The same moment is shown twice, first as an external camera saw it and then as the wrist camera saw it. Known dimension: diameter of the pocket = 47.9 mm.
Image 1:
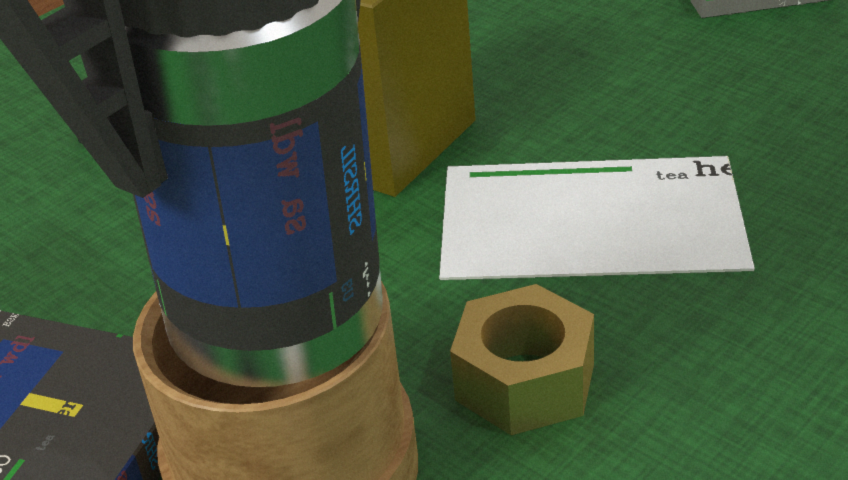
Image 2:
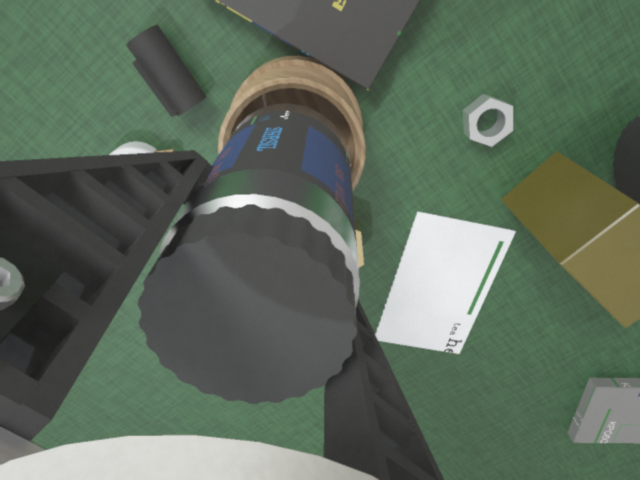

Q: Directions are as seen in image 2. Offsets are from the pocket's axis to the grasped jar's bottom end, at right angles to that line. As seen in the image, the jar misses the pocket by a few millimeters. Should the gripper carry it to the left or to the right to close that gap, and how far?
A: To the right, 0.7 mm
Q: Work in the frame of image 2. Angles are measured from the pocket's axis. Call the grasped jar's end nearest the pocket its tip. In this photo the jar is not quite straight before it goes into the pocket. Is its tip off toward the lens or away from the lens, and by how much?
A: Toward the lens, 2°
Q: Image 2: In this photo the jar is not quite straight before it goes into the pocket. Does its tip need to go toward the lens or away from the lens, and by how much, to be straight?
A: Away from the lens, 2°
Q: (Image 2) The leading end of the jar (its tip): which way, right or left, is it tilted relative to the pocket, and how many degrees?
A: Right, 2°
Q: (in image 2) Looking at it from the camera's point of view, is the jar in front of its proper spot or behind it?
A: behind
